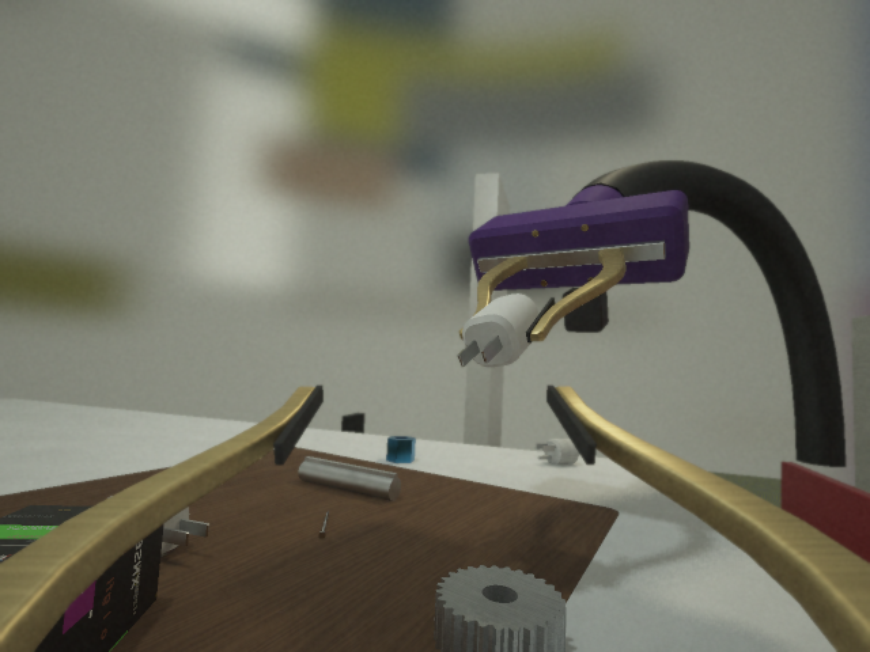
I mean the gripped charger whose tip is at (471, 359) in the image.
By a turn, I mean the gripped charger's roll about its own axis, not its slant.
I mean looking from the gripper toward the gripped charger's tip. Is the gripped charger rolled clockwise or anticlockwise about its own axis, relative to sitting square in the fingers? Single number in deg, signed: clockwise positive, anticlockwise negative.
11
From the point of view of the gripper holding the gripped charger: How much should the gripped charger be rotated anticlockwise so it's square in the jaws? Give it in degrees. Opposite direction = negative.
11
